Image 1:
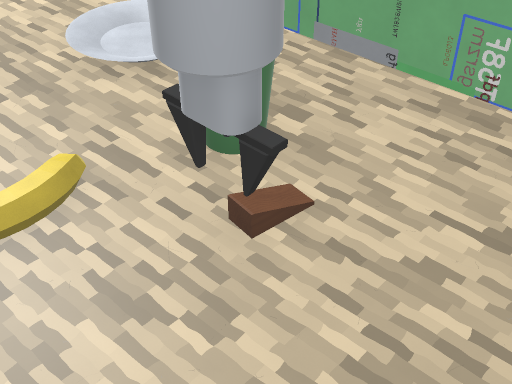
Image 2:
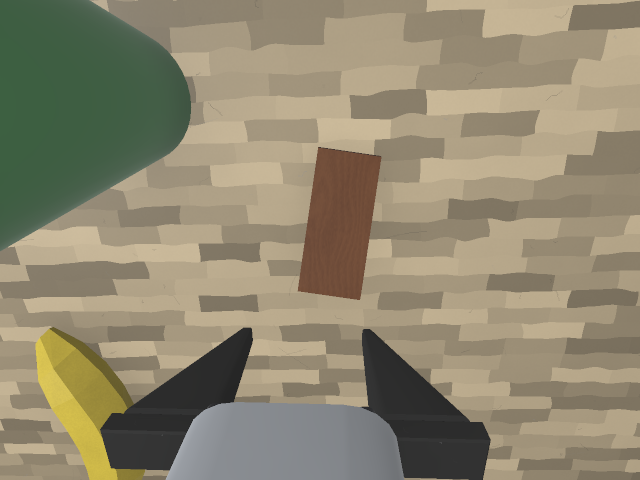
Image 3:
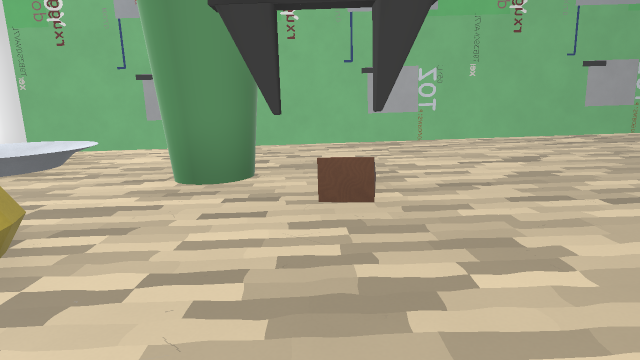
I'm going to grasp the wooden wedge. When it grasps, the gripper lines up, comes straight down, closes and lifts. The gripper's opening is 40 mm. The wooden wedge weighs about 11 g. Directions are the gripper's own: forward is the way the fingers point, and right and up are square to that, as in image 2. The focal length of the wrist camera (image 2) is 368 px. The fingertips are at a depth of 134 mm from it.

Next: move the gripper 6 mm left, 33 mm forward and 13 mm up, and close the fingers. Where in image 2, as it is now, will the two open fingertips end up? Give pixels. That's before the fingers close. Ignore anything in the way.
[252, 264] and [344, 264]

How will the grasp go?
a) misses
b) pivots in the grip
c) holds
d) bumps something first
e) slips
d
